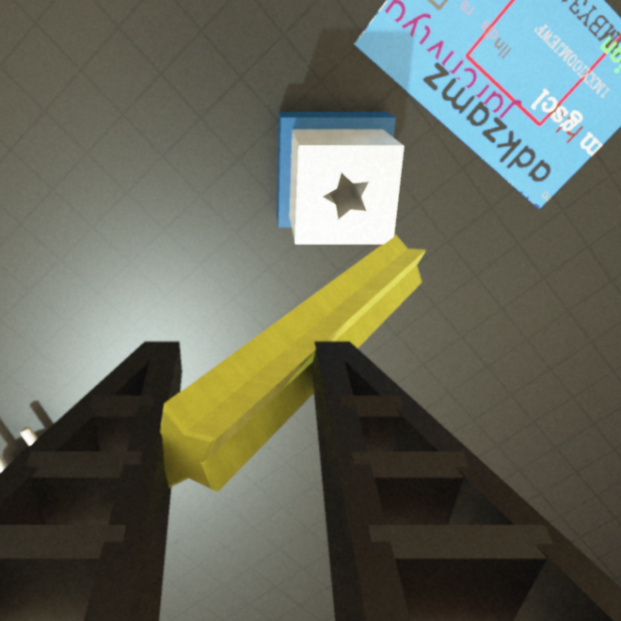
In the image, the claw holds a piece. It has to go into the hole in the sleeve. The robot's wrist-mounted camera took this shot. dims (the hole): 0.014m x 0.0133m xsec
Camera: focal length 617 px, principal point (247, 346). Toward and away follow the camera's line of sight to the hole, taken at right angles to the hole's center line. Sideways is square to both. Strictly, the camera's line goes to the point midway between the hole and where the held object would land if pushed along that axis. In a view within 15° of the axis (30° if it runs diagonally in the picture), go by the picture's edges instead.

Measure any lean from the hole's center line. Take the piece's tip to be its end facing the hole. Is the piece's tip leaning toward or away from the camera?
It's leaning away from the camera.

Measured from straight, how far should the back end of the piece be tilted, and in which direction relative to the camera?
20°, away from the camera

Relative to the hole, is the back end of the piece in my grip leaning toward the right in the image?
No

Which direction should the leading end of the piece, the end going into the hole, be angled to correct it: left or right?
left

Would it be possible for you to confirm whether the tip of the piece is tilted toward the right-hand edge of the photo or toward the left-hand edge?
It is tilted toward the right-hand edge.

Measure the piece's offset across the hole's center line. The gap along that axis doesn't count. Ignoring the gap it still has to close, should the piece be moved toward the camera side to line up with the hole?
Yes

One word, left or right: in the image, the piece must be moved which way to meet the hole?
left

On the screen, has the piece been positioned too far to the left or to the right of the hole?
It has been positioned too far to the right.

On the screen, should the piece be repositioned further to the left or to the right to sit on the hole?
It should be repositioned further to the left.
